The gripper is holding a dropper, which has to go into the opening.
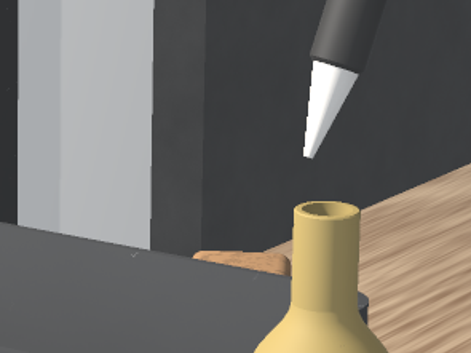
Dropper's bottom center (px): x=308, y=157
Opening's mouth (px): x=327, y=209
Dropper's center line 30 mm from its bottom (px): x=346, y=33
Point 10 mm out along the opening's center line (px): x=328, y=167
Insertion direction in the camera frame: [-0.02, 0.97, 0.24]
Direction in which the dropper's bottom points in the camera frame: [-0.30, 0.95, 0.01]
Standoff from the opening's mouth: 12 mm
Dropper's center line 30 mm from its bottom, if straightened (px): x=312, y=29
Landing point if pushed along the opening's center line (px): x=306, y=207

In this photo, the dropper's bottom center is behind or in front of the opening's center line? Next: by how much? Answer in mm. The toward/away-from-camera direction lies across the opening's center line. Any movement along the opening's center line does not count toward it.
Behind, 1 mm

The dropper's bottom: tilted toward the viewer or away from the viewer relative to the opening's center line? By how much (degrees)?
Toward, 14°

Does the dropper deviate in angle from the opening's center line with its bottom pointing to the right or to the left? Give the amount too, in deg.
Left, 15°

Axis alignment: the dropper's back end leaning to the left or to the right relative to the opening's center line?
Right
